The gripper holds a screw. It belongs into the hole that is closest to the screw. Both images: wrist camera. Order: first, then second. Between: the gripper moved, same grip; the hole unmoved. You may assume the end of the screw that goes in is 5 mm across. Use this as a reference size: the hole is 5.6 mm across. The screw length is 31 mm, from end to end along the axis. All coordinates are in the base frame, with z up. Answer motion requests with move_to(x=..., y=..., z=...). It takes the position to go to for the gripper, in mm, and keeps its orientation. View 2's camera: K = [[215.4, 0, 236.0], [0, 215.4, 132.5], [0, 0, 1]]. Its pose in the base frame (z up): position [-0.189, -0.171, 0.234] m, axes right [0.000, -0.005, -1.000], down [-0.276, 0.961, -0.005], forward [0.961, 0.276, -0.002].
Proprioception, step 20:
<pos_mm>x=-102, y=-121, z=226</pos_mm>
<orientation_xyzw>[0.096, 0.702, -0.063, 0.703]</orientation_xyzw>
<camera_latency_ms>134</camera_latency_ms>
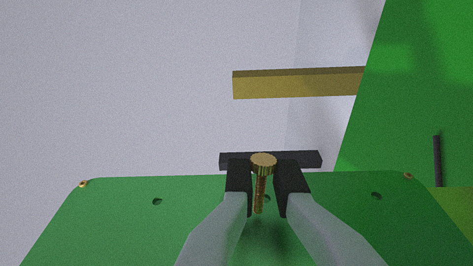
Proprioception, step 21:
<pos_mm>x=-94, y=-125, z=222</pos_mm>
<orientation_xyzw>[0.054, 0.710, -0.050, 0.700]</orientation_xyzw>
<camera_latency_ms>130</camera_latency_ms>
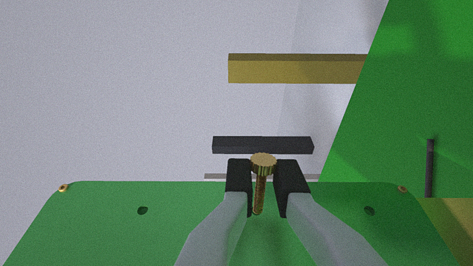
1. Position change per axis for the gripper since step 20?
x=8, y=-4, z=-4
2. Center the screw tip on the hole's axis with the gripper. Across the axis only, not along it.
move_to(x=-91, y=-127, z=222)
